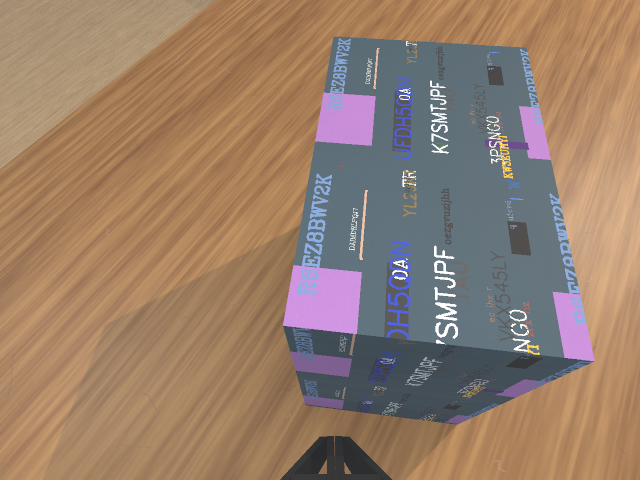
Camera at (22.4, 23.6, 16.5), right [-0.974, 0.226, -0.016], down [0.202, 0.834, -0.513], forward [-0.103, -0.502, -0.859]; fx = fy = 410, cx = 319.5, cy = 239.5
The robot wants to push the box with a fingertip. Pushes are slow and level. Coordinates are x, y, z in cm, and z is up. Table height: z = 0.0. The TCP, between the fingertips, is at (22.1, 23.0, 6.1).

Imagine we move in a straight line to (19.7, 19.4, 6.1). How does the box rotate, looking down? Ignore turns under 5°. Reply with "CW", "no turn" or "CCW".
no turn

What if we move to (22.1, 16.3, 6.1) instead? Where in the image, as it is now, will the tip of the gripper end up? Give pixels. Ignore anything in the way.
(281, 211)

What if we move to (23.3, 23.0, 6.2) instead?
(281, 460)

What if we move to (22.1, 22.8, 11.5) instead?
(337, 396)

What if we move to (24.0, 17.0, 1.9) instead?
(247, 298)
